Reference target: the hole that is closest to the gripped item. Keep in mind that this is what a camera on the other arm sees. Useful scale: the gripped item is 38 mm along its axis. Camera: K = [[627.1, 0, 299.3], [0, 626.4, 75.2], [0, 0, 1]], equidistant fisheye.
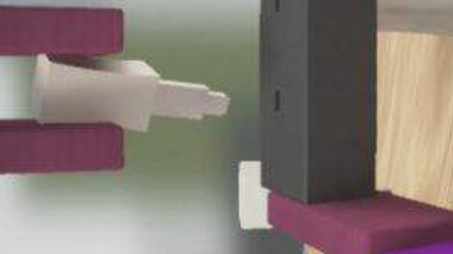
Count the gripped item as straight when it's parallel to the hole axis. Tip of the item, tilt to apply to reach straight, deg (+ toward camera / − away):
10°
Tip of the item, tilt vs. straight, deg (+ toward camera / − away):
-10°
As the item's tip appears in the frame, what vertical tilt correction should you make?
Tip tilted up
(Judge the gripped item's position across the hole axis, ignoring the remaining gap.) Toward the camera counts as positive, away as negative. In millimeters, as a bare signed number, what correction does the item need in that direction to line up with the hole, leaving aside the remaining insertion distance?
2.6
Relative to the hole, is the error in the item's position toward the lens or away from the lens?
Away from the lens
